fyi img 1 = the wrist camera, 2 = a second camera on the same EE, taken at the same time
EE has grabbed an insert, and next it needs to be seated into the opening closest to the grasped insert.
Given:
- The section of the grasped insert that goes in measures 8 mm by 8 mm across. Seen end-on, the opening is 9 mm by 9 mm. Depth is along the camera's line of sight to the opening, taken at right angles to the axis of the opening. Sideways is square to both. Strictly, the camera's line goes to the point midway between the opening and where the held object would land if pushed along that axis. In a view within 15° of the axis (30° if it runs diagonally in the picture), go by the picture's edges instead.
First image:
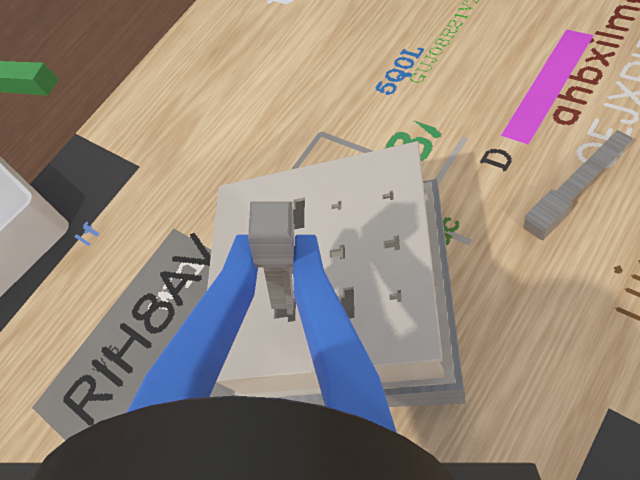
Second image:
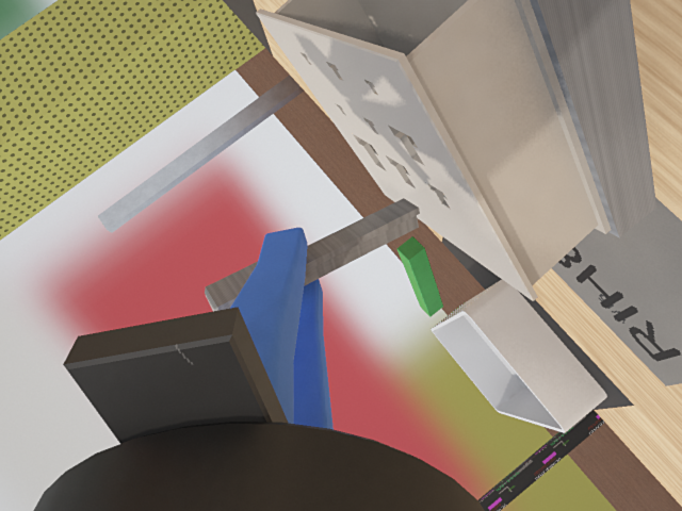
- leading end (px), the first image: (282, 304)
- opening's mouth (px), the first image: (284, 311)
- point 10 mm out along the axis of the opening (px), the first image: (274, 302)
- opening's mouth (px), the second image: (440, 197)
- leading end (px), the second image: (413, 214)
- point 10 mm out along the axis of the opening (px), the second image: (416, 218)
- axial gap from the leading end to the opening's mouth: 10.3 mm
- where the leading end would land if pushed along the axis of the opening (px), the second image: (438, 191)
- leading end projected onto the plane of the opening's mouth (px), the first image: (293, 313)

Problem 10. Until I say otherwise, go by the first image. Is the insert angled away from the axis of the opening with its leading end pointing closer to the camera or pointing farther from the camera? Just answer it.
farther

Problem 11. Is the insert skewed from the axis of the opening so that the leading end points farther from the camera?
yes

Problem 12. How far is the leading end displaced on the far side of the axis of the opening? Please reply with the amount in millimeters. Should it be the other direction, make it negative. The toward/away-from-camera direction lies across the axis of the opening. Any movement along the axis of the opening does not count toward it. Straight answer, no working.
-3.6

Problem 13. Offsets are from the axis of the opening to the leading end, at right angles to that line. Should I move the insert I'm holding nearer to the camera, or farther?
I should move it farther.

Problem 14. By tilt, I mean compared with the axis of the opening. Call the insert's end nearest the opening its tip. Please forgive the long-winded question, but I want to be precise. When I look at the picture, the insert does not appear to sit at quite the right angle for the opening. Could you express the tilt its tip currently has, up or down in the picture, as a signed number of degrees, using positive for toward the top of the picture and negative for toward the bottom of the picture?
-13°

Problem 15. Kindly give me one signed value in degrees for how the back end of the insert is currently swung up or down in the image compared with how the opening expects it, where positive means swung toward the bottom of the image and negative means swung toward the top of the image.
-13°
